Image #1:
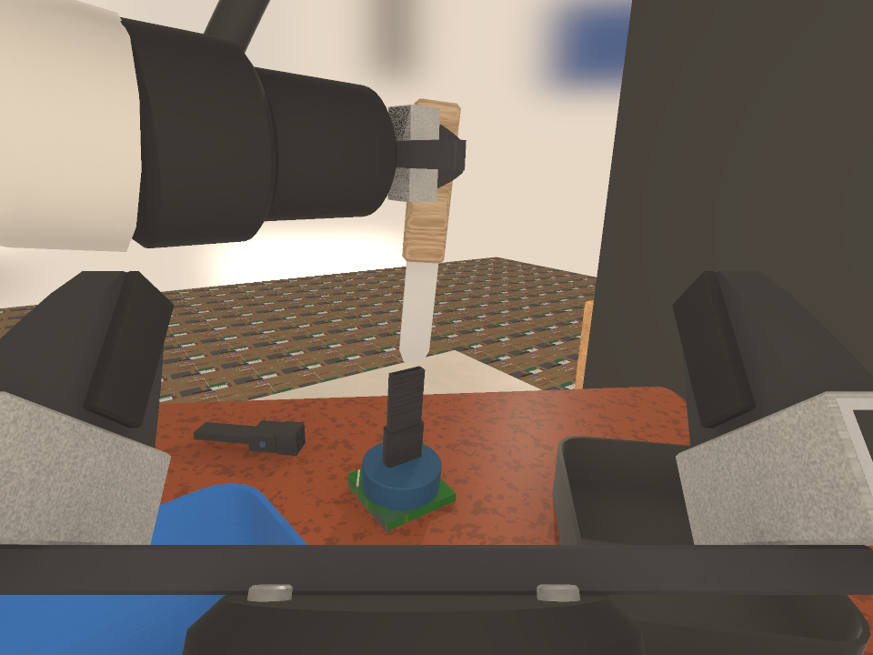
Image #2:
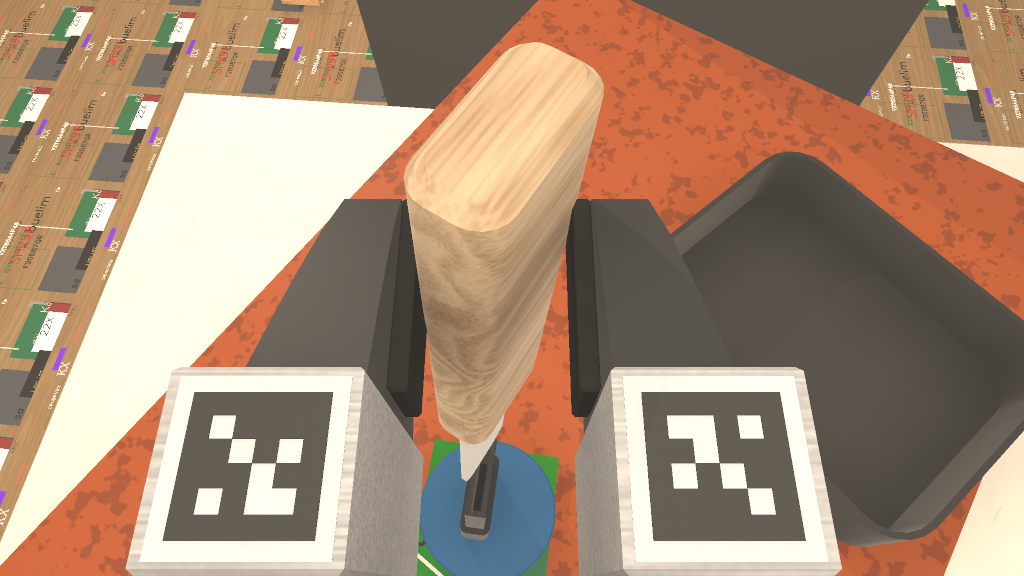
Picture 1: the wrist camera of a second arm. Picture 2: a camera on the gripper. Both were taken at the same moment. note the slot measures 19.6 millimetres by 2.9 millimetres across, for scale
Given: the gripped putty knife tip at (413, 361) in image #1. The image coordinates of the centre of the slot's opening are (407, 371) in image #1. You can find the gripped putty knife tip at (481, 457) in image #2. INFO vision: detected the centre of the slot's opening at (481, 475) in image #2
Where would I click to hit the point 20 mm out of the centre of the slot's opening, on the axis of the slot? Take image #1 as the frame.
(408, 341)
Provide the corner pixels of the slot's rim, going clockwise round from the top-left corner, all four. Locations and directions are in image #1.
(392, 373), (419, 367), (421, 368), (394, 375)
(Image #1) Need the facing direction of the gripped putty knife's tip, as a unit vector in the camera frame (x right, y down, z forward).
[-0.10, 0.93, 0.34]
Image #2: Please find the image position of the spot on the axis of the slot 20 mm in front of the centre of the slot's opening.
(482, 464)
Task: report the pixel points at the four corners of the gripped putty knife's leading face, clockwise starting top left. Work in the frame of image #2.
(491, 439), (493, 441), (472, 475), (469, 474)
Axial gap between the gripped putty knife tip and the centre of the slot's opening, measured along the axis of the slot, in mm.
5.1 mm
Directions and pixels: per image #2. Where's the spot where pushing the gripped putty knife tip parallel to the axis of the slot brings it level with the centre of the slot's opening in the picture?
(481, 460)
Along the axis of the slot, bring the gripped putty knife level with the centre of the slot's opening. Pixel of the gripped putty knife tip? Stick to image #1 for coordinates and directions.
(412, 369)
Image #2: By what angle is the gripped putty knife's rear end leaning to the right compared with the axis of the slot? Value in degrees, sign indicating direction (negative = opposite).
0
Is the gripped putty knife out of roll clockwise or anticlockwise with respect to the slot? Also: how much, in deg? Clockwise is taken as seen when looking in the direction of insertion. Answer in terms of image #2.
clockwise, 24°
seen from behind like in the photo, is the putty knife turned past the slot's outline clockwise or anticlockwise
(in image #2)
clockwise
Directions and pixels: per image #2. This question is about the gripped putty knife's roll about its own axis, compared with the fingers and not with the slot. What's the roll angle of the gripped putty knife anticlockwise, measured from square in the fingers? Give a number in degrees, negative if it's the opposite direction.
-31
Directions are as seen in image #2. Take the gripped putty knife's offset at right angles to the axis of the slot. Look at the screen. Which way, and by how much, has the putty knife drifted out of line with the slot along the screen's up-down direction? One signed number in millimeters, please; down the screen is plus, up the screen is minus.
-4.4 mm
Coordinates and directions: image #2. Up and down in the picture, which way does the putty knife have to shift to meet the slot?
Down
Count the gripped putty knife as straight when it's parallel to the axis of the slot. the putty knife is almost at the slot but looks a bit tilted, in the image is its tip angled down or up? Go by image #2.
its tip is angled down.
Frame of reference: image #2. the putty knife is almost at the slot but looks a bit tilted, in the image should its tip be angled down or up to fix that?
its tip should be angled up.
